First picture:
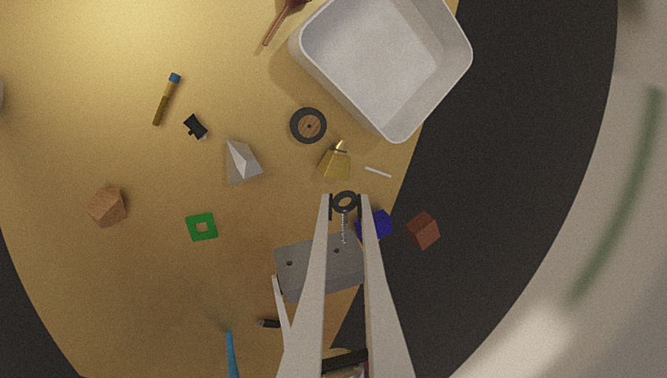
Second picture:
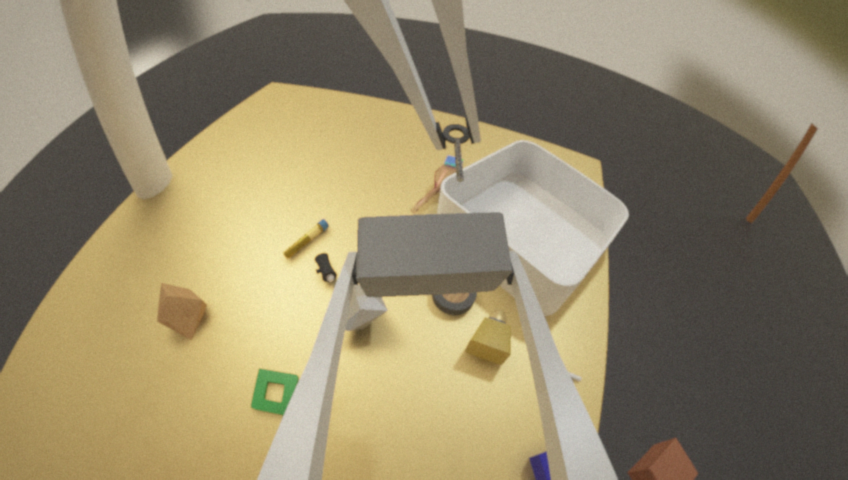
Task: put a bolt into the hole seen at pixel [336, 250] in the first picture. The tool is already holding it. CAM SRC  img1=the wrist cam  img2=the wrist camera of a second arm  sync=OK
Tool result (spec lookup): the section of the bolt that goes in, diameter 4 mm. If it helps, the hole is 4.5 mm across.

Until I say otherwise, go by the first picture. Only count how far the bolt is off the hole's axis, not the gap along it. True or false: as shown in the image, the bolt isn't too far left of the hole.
True

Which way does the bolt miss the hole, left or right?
right

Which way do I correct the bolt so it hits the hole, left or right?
left

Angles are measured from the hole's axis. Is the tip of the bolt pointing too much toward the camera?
Yes

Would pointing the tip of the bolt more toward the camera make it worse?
Yes

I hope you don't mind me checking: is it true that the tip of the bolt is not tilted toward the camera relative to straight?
No

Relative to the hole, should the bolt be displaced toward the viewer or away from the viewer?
Away from the viewer
